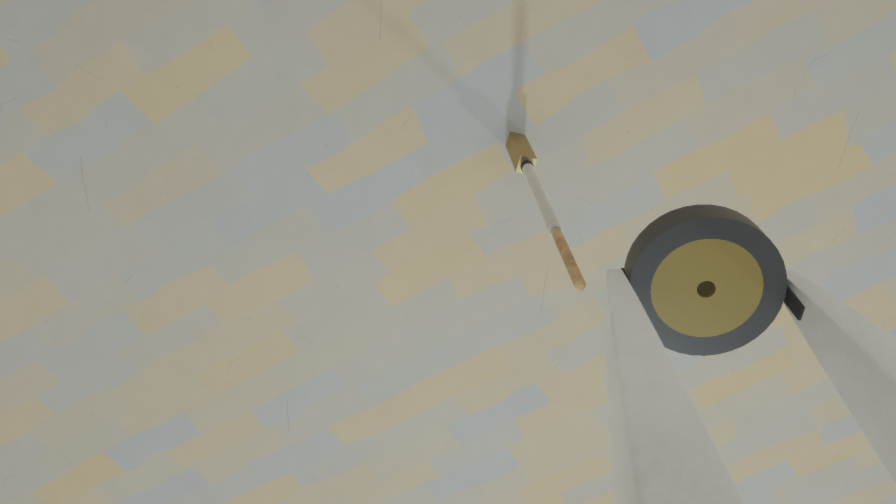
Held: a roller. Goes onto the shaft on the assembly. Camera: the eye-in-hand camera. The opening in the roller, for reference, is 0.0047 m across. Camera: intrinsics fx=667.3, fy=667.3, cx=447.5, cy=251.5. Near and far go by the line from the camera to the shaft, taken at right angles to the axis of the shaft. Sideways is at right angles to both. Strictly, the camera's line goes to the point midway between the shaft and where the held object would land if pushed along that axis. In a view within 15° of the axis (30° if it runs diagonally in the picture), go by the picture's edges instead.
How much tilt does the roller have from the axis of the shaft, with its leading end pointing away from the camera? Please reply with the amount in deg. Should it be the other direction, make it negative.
11
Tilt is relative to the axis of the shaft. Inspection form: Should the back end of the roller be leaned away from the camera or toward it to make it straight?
The back end should be leaned 11° away from the camera.
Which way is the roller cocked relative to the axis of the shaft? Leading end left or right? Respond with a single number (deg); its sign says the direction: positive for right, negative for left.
5
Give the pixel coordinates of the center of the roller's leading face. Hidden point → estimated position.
(696, 271)
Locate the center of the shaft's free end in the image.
(580, 287)
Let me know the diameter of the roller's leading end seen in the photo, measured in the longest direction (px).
150
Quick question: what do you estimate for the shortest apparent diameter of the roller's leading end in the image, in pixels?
129
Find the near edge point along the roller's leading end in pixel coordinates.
(664, 213)
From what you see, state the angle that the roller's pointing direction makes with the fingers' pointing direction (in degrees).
12
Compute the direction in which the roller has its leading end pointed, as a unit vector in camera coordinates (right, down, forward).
[0.13, -0.36, 0.93]
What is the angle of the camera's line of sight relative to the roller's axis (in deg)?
26
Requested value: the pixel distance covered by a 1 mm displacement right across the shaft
3.4
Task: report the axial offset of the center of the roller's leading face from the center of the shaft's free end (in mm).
11
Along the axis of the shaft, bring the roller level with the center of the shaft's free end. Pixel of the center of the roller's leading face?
(681, 252)
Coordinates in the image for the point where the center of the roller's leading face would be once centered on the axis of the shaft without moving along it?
(590, 307)
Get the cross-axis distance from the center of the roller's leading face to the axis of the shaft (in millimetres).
30
